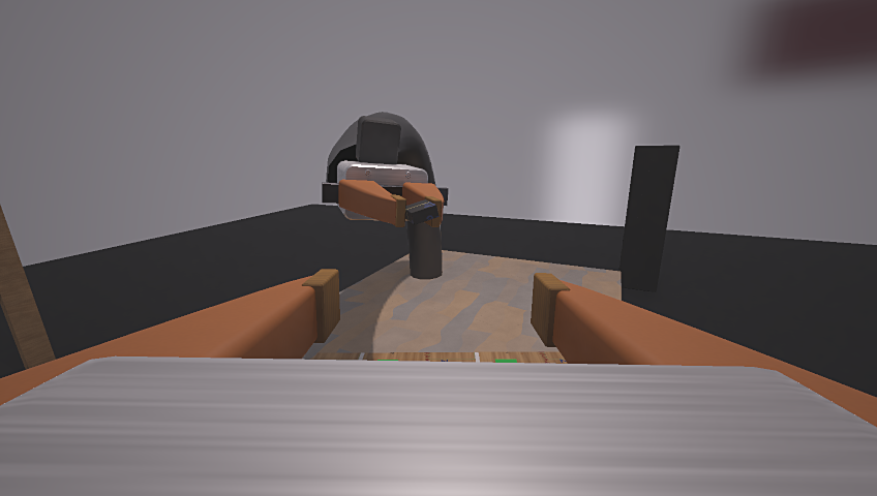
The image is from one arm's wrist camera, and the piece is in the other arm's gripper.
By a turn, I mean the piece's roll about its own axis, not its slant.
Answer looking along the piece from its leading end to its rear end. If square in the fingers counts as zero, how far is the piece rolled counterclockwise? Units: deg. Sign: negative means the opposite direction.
18.8

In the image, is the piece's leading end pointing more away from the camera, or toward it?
toward

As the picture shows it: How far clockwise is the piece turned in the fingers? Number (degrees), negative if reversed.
-18.8

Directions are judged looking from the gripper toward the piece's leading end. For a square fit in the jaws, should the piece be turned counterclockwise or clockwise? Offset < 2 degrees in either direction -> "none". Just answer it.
counterclockwise
